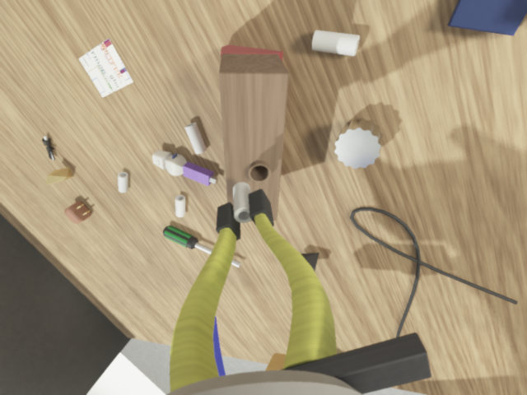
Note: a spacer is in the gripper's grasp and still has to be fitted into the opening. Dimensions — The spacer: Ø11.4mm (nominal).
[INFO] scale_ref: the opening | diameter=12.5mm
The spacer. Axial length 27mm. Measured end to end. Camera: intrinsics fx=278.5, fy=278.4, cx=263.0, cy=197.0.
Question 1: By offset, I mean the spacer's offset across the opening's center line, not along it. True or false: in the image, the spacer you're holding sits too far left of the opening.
True

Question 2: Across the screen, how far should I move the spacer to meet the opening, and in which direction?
12.8 mm to the right

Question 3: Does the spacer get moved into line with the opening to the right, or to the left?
right

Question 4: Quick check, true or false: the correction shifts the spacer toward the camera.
True

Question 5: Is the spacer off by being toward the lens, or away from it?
Away from the lens, 4.6 mm.
